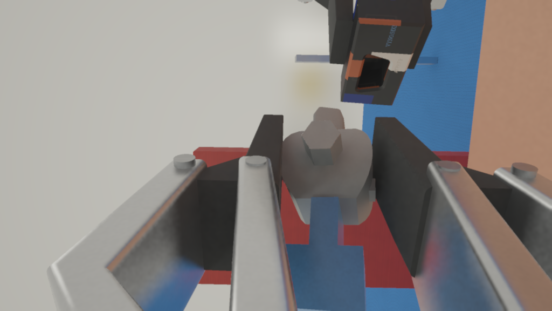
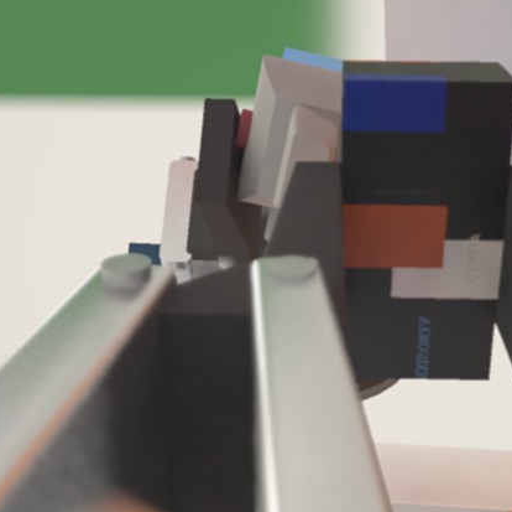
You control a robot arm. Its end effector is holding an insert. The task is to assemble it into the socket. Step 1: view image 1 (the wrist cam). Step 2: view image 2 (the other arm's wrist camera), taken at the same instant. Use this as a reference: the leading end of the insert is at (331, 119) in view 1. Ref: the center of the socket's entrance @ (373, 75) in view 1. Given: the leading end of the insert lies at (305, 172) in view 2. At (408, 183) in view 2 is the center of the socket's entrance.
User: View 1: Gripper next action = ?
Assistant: Turn the insert 12 degrees clockwise, as seen from its back end. Shift the insert 15.4 mm right and 10.0 mm away from the camera. Then push it straight in.
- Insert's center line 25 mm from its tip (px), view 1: (329, 184)
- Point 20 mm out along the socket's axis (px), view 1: (375, 115)
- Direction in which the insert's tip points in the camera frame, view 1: [0.10, -0.86, 0.50]
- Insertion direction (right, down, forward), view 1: [0.11, -0.86, 0.50]
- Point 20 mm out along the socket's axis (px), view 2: (399, 148)
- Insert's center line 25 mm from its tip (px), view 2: (309, 138)
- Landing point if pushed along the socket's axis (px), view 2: (300, 226)
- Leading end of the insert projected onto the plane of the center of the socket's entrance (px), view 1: (333, 58)

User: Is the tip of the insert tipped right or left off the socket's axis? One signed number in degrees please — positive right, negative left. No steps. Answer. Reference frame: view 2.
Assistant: -1

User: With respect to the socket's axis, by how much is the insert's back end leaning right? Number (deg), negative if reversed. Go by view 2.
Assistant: 1
